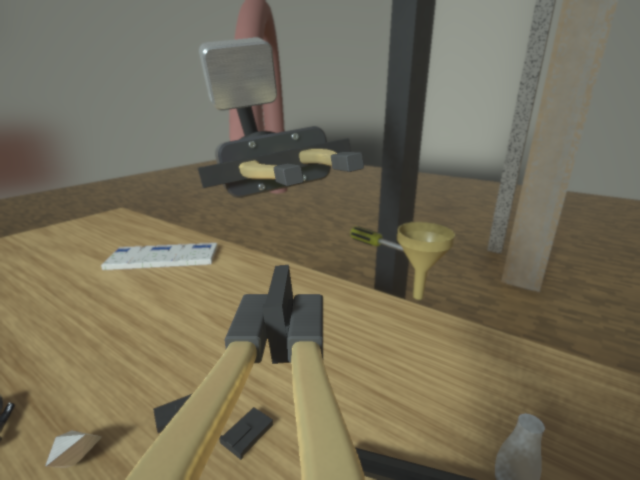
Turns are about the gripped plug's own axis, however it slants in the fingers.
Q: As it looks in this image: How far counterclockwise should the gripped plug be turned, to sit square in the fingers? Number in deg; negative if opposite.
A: -5.2
